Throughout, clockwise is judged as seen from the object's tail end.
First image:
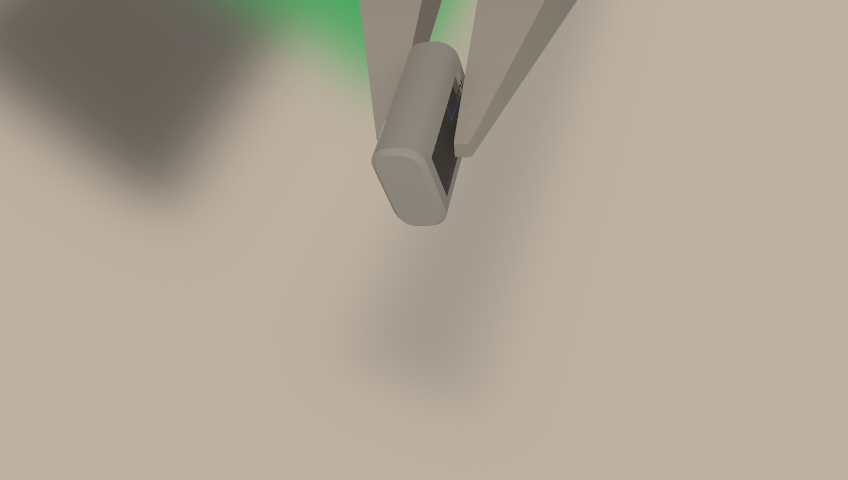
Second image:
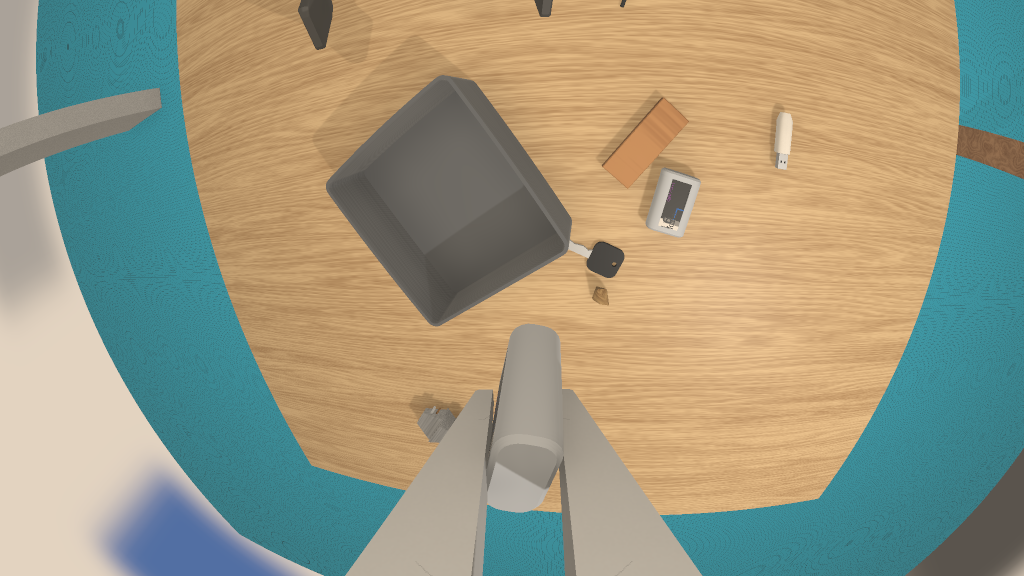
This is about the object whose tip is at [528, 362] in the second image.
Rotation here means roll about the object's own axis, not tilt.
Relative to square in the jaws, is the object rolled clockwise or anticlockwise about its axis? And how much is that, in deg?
Clockwise, 12 degrees

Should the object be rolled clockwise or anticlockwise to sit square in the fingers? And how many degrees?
Anticlockwise, 12 degrees
